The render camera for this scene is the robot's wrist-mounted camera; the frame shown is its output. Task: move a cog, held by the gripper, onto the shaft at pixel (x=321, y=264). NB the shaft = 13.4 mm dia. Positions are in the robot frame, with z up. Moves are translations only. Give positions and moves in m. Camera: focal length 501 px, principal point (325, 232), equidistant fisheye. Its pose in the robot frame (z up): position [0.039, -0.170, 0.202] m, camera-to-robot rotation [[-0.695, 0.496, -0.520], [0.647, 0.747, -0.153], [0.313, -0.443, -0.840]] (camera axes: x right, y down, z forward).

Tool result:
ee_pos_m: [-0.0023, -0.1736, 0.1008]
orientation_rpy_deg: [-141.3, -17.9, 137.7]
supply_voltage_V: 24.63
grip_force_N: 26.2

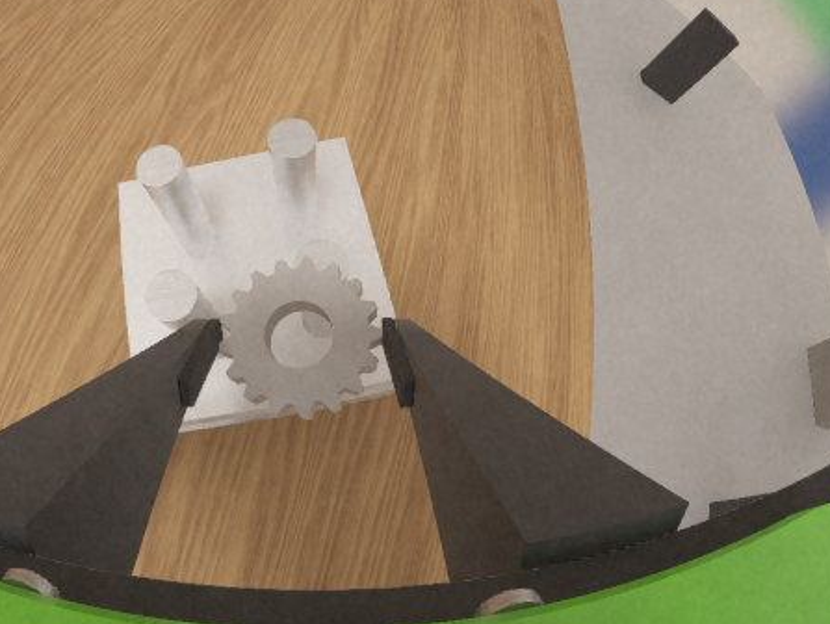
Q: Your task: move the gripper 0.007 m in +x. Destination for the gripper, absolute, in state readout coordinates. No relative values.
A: [0.0047, -0.1736, 0.1008]

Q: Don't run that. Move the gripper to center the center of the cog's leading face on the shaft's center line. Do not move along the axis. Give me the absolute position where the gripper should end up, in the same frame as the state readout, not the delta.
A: [-0.0183, -0.1858, 0.1034]
